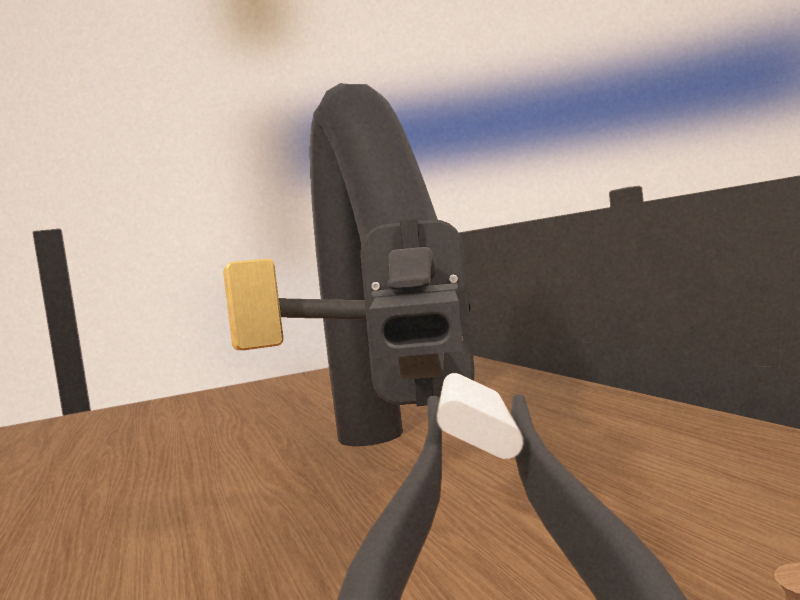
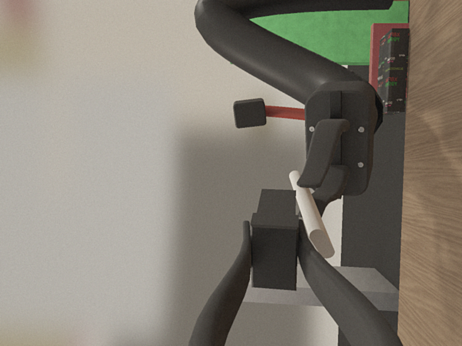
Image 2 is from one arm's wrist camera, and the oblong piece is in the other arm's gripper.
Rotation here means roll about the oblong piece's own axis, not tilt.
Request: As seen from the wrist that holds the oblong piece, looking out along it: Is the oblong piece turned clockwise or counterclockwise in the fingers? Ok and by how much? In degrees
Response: Clockwise, 26 degrees

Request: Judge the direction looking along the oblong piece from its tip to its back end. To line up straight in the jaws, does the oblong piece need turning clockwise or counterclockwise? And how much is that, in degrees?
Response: Clockwise, 26 degrees

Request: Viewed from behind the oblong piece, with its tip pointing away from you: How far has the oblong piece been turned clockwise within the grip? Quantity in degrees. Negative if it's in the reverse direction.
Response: 26

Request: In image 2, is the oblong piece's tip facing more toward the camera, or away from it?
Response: Toward

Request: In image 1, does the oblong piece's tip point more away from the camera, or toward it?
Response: Away

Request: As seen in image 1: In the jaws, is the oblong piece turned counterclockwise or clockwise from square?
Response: Clockwise
